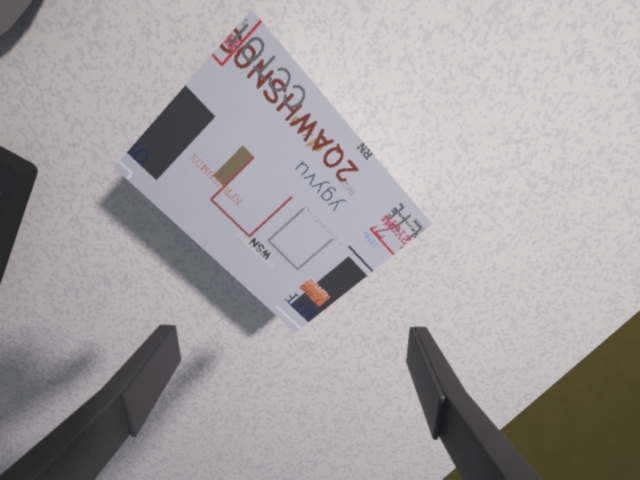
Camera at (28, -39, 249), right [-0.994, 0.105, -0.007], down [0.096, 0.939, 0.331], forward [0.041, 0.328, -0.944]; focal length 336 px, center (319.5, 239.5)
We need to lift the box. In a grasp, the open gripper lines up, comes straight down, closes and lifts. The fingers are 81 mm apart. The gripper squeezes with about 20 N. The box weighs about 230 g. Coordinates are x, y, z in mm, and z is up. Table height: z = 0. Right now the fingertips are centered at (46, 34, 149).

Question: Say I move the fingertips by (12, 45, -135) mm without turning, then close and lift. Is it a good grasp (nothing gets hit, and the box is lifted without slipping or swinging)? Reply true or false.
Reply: false

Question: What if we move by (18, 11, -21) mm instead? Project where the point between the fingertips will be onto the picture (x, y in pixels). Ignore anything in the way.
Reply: (258, 338)

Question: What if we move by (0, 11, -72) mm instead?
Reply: (305, 281)

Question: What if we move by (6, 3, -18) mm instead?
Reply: (283, 323)

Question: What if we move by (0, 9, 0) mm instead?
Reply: (296, 363)
